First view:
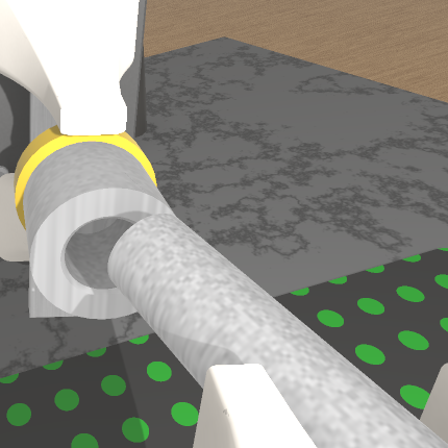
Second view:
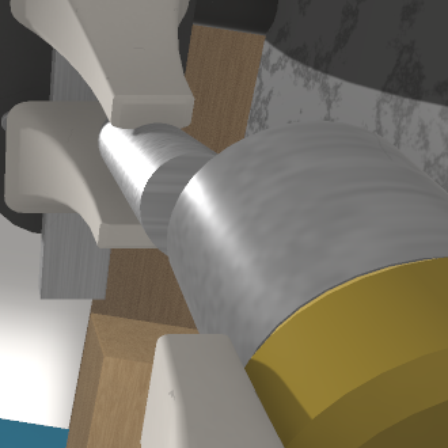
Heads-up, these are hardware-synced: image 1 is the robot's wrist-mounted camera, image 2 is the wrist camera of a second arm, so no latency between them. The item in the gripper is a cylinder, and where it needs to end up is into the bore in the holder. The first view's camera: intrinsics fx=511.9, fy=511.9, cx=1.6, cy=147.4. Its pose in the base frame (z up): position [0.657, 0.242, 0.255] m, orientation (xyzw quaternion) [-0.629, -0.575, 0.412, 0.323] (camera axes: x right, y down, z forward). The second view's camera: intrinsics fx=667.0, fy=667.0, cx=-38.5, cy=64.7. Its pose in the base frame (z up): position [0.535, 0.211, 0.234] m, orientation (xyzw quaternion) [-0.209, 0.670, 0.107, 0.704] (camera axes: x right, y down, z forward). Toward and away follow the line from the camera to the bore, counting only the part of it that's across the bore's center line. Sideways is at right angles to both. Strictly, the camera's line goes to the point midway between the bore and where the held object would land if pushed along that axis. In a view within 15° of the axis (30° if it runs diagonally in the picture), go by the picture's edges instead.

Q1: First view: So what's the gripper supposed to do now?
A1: Swing the cylinder's rear end 17 degrees left and 14 degrees closer to the camera, pivoting on its tip. Shift the cylinder 0.6 cm left and 0.5 cm farther from the camera. Then push it straight in.
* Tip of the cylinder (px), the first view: [147, 252]
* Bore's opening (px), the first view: [107, 257]
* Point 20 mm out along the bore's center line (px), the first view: [141, 350]
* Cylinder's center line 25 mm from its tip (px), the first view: [295, 400]
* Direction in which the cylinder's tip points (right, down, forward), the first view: [-0.38, -0.44, 0.82]
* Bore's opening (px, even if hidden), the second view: [291, 229]
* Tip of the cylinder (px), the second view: [197, 208]
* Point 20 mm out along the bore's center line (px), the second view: [221, 130]
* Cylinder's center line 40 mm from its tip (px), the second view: [139, 146]
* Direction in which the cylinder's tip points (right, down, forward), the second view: [-0.10, 0.06, -0.99]
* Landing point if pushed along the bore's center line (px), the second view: [222, 256]
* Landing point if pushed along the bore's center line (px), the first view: [132, 222]
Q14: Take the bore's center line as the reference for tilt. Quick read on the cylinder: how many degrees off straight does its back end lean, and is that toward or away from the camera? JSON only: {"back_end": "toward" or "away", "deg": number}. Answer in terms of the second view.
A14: {"back_end": "away", "deg": 21}
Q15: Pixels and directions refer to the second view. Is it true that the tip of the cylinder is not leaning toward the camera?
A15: No
